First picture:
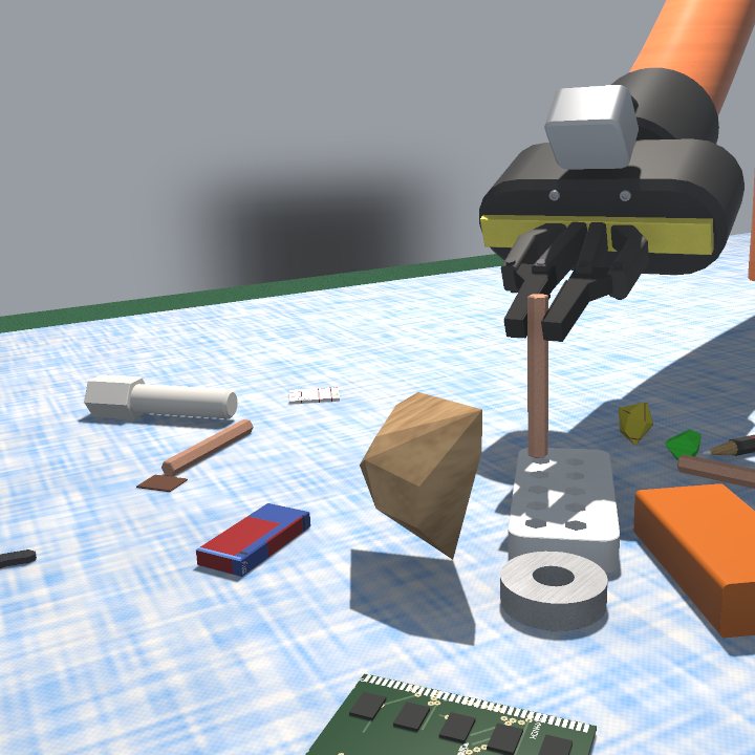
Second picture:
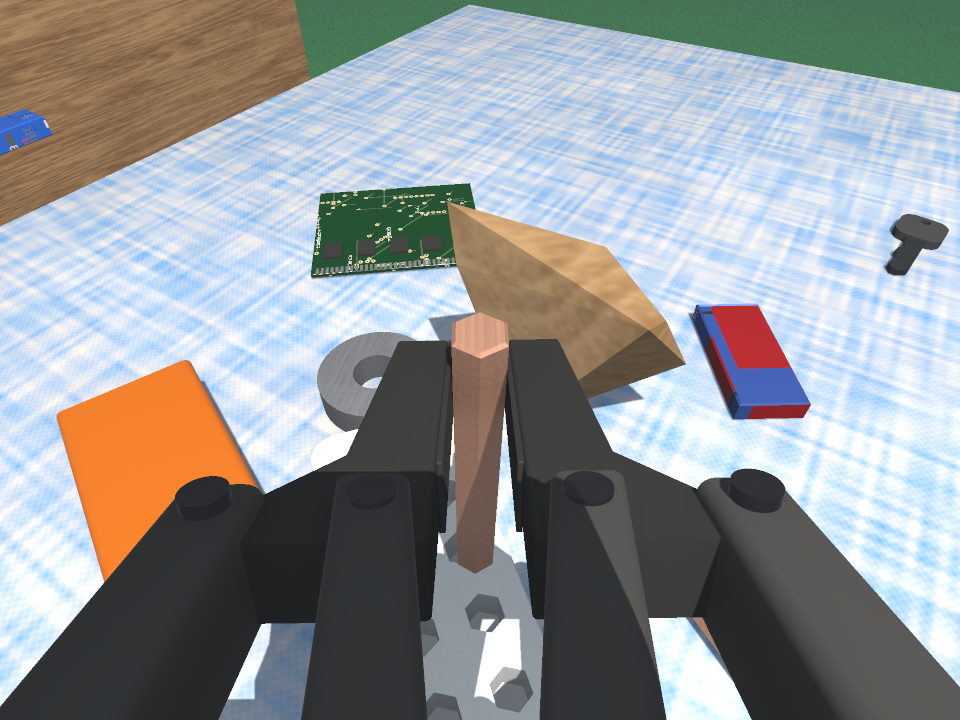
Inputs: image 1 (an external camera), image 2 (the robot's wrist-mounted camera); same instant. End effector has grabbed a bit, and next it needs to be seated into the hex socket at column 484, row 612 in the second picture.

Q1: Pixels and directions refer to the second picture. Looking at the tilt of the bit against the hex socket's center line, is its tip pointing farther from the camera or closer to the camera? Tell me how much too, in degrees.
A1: Farther, 2°
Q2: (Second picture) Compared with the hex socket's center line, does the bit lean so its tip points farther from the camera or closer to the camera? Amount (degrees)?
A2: Farther, 2°
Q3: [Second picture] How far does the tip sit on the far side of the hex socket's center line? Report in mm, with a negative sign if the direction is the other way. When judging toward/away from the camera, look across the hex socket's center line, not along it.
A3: 7.8
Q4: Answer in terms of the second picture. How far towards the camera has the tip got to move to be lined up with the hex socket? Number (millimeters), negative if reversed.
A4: 7.8
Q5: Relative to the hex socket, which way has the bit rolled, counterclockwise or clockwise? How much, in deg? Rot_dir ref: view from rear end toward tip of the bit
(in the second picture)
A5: Clockwise, 18°
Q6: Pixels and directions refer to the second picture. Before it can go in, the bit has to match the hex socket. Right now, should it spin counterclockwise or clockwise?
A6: counterclockwise
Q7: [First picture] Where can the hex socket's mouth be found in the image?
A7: [539, 474]
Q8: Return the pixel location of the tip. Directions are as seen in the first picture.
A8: [537, 455]
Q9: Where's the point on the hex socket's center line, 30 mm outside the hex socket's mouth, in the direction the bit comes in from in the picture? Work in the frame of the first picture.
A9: [540, 411]
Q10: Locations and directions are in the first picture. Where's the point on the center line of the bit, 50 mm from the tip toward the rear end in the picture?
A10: [538, 343]
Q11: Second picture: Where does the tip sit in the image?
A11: [475, 555]
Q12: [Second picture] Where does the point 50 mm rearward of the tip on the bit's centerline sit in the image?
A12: [478, 422]
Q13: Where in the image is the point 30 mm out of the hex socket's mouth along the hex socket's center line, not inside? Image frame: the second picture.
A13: [484, 550]
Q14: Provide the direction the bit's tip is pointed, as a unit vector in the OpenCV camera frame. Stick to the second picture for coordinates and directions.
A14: [-0.02, 0.67, 0.74]
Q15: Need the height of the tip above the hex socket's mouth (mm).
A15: 12.3 mm
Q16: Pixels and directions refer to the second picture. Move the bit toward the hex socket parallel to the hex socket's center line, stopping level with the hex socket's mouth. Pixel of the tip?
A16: [475, 579]
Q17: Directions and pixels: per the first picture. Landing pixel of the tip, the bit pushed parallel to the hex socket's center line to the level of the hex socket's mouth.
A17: [537, 481]
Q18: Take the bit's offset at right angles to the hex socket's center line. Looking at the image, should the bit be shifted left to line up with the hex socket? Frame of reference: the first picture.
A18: No
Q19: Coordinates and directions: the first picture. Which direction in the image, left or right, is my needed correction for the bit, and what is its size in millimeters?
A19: Right, 0.7 mm
